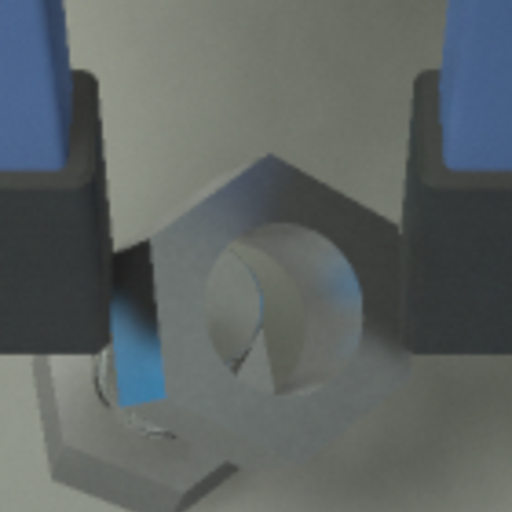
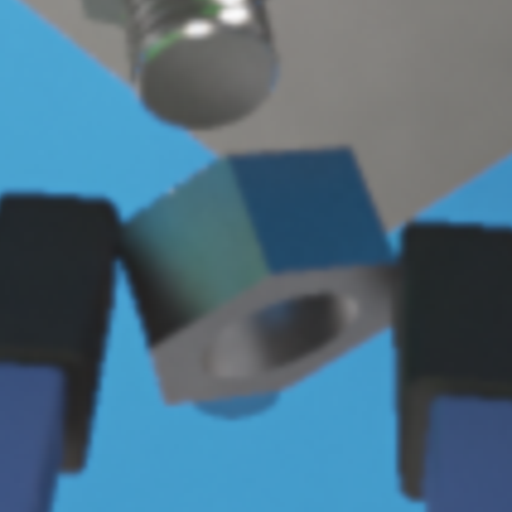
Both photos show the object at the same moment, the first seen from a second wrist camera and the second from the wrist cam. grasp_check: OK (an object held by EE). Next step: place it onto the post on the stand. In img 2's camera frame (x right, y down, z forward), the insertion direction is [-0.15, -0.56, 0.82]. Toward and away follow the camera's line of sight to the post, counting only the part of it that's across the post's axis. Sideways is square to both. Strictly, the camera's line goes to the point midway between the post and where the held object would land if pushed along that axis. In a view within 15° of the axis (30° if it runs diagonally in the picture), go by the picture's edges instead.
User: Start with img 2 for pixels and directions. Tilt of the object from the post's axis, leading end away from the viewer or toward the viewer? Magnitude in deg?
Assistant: Toward, 17 degrees

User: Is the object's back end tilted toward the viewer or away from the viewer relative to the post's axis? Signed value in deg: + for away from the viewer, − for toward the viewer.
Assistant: +17

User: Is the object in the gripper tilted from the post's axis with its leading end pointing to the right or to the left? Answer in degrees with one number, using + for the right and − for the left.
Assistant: -9

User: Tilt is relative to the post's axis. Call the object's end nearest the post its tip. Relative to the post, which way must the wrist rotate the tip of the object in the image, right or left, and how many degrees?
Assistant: Right, 9 degrees

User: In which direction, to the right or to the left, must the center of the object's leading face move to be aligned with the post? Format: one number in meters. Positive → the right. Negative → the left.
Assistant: -0.0004

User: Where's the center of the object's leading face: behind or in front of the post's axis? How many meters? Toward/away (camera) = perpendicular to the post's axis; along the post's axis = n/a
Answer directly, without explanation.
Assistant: Behind, 0.0058 m

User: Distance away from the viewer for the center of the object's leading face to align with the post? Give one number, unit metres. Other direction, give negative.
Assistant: -0.0058
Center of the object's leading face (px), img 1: (231, 324)
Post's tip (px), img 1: (193, 300)
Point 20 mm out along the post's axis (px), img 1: (241, 192)
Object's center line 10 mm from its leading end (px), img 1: (283, 310)
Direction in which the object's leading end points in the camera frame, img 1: [-0.38, -0.01, 0.92]
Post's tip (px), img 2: (206, 81)
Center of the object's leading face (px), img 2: (236, 216)
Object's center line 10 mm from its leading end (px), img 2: (278, 333)
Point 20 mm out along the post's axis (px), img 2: (241, 276)
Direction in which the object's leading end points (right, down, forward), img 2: [-0.32, -0.73, 0.61]
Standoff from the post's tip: 0.0092 m
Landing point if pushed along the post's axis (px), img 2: (221, 130)
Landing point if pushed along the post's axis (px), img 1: (210, 367)

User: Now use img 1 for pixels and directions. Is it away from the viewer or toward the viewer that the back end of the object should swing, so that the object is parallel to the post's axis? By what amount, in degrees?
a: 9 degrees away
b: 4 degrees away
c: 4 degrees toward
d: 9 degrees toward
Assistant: a

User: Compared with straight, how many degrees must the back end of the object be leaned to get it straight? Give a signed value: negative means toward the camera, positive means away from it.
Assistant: +9°

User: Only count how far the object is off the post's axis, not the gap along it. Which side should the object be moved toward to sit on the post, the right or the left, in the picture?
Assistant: left

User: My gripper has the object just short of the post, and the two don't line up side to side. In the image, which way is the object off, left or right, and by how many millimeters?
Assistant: Right, 3.4 mm
